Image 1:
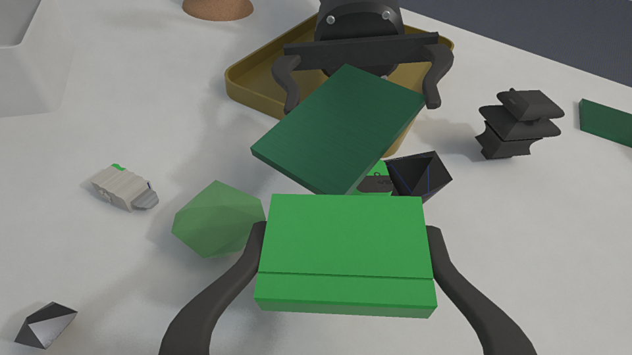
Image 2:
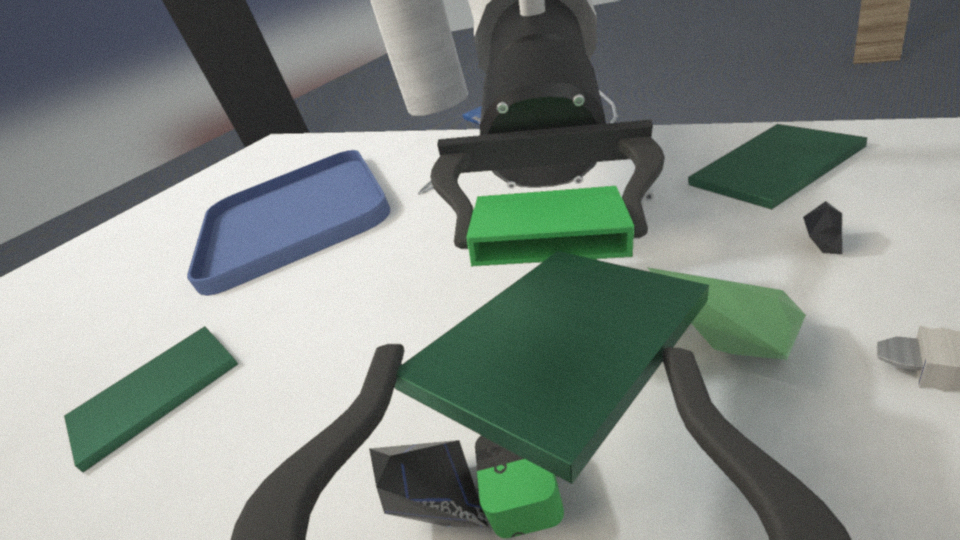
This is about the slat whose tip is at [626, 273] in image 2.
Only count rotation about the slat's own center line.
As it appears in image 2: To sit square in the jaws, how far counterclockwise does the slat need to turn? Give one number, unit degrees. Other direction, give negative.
-4
